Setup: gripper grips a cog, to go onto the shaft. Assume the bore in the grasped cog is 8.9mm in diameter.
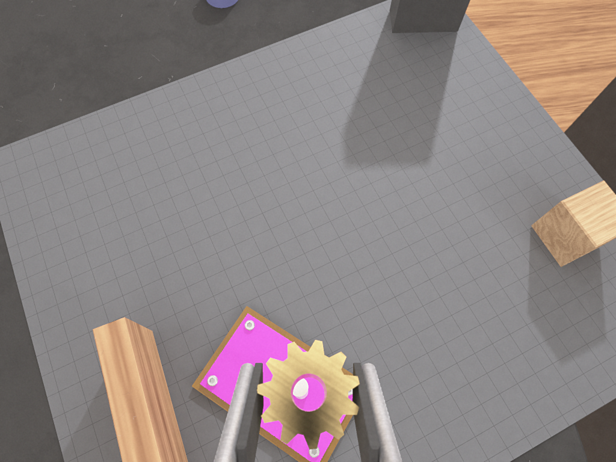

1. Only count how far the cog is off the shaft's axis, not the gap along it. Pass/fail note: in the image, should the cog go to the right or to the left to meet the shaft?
To the left
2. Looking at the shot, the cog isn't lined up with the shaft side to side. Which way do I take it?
Left
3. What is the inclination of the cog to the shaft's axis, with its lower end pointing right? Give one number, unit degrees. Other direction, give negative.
0
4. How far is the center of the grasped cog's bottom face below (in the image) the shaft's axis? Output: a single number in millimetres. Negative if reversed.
5
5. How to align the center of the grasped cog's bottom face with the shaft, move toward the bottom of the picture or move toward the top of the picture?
Up
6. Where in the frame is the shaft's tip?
[299, 386]
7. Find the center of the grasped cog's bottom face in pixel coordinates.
[308, 394]
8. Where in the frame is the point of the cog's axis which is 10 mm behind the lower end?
[308, 392]
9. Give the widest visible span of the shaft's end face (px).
19
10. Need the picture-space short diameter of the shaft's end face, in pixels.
18
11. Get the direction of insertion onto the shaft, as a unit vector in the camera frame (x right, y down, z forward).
[0.00, 0.37, 0.93]
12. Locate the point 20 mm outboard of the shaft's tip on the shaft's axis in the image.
[298, 384]
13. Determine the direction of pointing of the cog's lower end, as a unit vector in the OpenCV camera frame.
[0.00, 0.37, 0.93]
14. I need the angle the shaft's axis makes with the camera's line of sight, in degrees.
3
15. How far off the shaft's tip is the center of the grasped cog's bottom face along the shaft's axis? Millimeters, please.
Unclear from nearly end-on: roughly 82 to 105 mm. A side view would help.
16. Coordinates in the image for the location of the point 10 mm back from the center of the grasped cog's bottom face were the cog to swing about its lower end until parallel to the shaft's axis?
[308, 392]
